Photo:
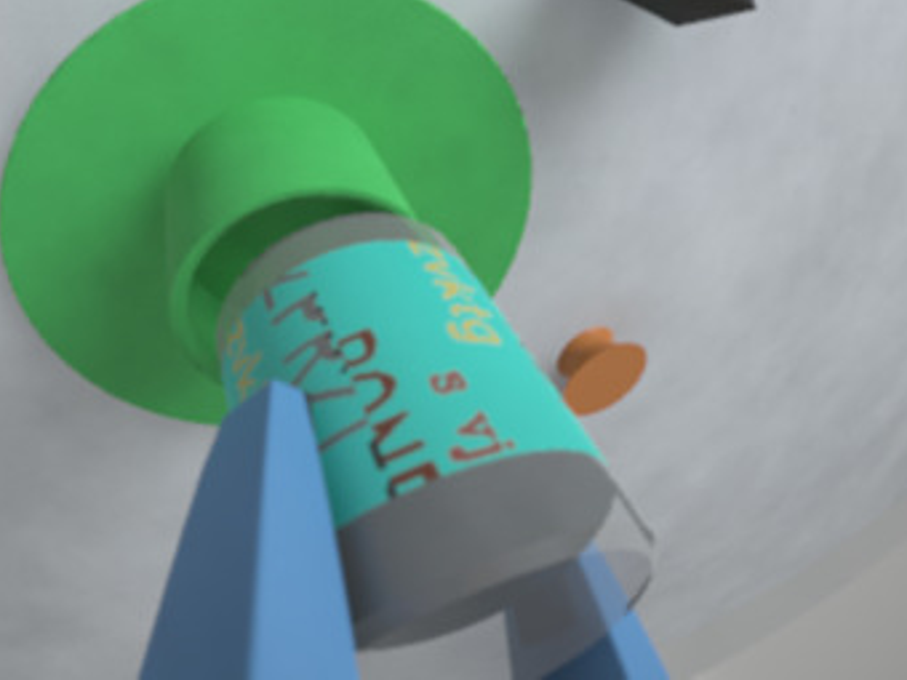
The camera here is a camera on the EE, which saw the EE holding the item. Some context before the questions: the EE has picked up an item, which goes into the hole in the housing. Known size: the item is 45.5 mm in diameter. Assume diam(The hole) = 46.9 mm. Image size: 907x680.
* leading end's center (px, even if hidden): (343, 316)
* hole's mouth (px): (307, 305)
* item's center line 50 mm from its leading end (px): (441, 543)
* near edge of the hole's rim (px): (274, 211)
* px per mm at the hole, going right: 5.2
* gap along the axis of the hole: 12.7 mm
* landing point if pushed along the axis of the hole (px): (328, 275)

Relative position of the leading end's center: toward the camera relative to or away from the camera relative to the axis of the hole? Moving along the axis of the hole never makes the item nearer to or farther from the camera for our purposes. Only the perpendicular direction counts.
toward

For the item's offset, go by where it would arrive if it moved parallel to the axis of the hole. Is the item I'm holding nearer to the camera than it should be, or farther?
It's nearer than it should be.
